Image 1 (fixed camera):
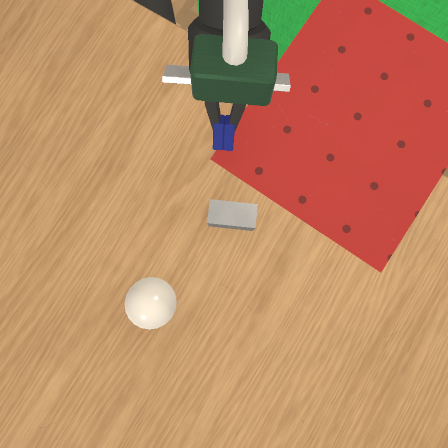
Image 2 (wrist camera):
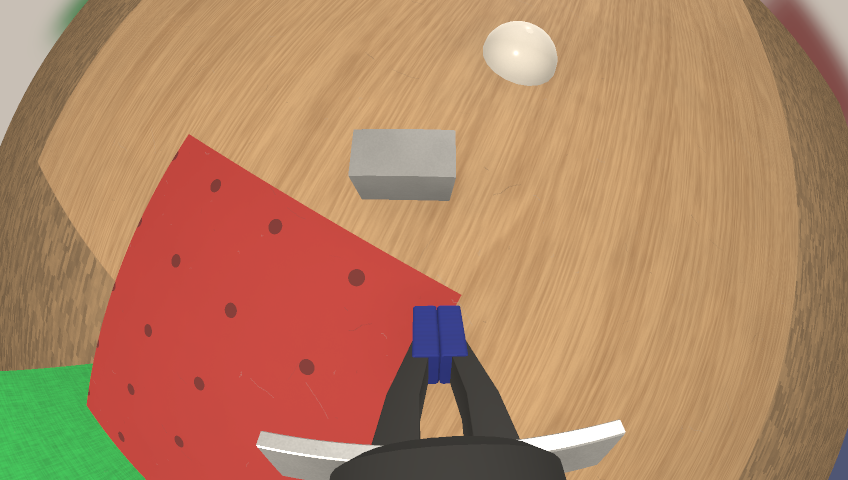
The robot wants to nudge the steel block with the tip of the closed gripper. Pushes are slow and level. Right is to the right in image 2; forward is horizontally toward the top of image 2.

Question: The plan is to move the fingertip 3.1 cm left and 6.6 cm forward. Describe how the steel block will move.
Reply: It slides, and turns clockwise by about 25° (seen from above).
